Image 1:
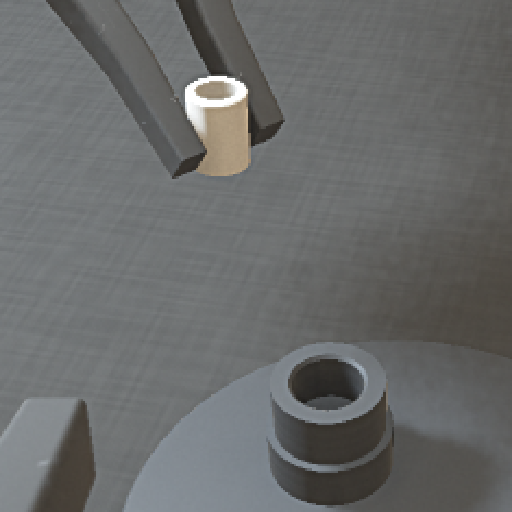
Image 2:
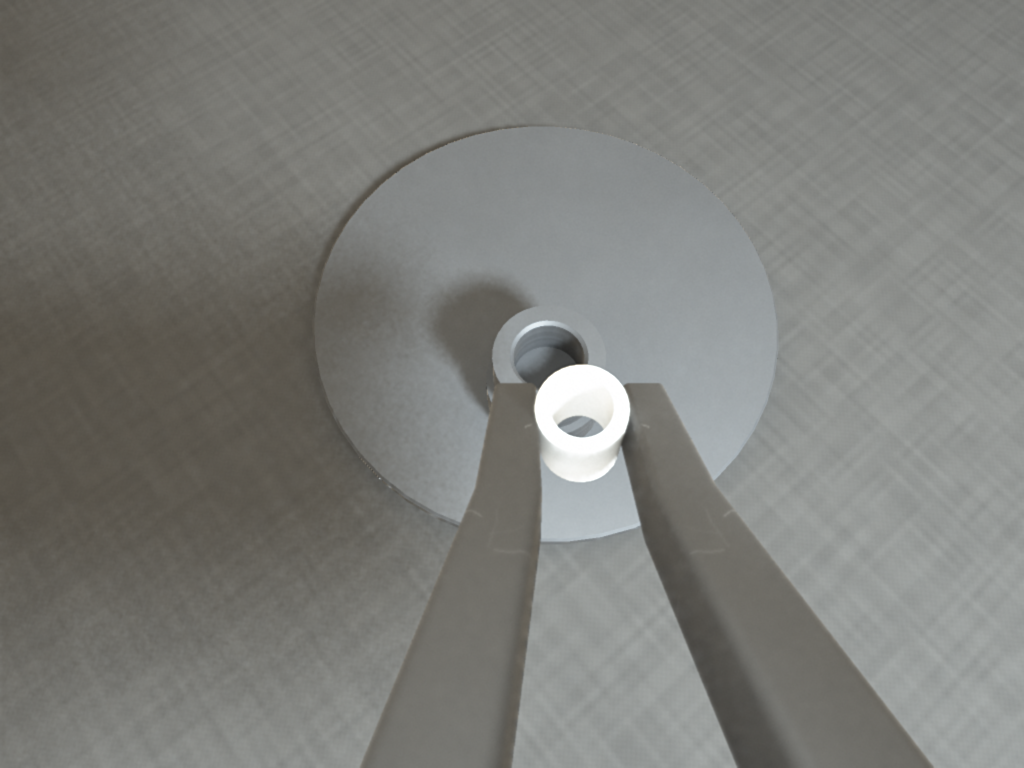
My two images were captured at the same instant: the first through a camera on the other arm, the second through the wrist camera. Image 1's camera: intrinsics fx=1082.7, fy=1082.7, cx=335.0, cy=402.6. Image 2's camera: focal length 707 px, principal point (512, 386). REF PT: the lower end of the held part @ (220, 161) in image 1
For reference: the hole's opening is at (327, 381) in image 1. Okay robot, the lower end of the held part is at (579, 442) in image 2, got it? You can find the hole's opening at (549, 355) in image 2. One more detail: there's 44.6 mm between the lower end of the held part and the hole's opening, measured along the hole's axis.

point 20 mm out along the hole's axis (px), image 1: (324, 318)
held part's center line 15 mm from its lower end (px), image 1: (216, 101)
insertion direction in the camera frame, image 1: [0.03, 0.70, 0.71]
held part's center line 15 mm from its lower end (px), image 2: (581, 412)
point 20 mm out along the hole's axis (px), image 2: (553, 318)
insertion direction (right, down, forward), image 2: [0.00, 0.38, 0.93]
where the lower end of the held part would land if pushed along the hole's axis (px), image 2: (562, 501)
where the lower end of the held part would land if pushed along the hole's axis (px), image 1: (238, 308)
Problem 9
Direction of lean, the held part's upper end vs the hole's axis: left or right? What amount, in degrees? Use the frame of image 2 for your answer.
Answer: left, 3°
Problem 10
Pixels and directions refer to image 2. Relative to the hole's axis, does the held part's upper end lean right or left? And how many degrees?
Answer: left, 3°
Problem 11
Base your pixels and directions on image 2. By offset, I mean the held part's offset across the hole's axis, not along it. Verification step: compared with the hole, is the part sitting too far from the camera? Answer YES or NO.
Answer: NO
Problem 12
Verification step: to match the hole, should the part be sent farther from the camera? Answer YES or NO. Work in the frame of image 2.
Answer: YES
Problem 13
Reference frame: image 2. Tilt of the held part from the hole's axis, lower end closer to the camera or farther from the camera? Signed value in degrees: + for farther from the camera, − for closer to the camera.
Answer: 1
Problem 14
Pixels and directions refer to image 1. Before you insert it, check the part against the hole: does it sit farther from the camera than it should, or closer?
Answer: Farther
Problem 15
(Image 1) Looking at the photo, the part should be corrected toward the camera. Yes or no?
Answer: Yes
